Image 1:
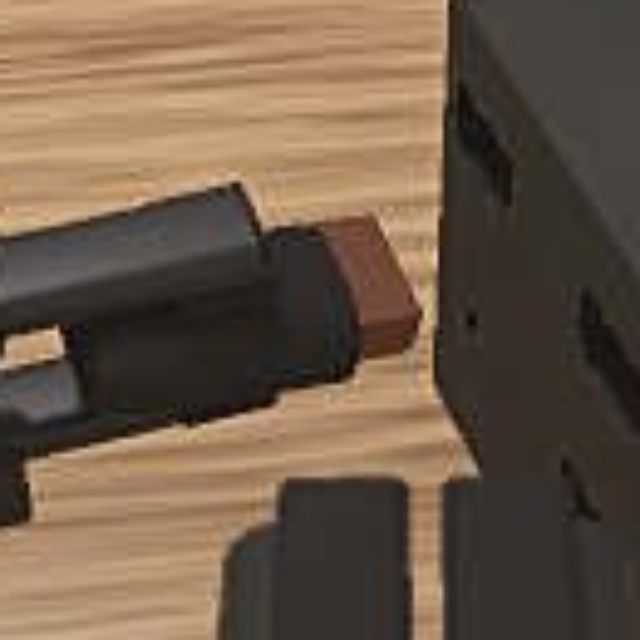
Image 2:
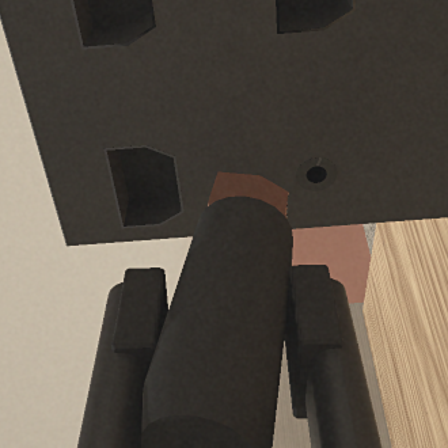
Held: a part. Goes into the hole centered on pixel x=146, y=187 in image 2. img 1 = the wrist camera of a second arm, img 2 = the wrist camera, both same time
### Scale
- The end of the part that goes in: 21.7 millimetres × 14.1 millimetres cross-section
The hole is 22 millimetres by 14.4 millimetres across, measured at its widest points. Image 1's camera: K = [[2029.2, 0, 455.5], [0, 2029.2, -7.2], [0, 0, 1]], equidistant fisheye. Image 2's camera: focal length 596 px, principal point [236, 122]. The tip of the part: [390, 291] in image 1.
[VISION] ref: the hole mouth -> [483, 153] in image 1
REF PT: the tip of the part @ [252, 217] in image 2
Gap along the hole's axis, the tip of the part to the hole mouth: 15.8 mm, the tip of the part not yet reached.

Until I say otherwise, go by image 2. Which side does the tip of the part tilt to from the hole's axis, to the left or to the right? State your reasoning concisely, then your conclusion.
Tip at [252, 217]
30 mm back along its center line: [227, 334]
If it were straight, that would be at [262, 337]
The difference has a component of 34.4 px to the left
At about 6.14 px/mm, that's 34.4 / 6.14 = 5.6 mm
Its rear end leans asin(5.6 / 30) = 11° that way, so its tip points to the right
Final answer: right
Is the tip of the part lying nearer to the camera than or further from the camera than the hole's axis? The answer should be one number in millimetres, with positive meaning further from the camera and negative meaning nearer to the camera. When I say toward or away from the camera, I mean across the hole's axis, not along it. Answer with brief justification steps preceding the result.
Image 2: tip at [252, 217], hole at [146, 187]
Image 1: tip at [390, 291], hole at [483, 153]
Let g be the gap along the axis, d the offset away from image 2's camera, and s the offset to the right in image 2
s ≈ 23.3 mm
In image 2 it looks 2.8 mm out along the axis: 0.61 g + 0.79 d - 0.11 s = 2.8
In image 1 it looks 20.0 mm out along the axis: 0.95 g + 0.18 d + 0.25 s = 20.0
Solving: g = 16.0 mm, d = -5.5 mm
Final answer: -5.5
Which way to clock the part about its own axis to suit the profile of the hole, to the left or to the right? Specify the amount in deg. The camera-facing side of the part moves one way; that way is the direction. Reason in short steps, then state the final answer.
Across its tip, its midline runs from [219, 214] to [286, 220]
Matched to the hole, that would run from [219, 215] to [286, 218]
So it's rolled about 4° to the right
Final answer: 4 deg left
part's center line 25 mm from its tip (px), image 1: [244, 314]
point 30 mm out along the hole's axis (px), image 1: [299, 200]
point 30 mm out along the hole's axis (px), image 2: [130, 284]
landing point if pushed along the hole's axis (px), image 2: [249, 172]
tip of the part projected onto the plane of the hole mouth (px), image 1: [481, 266]
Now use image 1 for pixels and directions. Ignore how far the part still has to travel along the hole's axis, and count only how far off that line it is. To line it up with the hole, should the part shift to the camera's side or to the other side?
the camera's side
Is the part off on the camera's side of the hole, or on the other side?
the other side
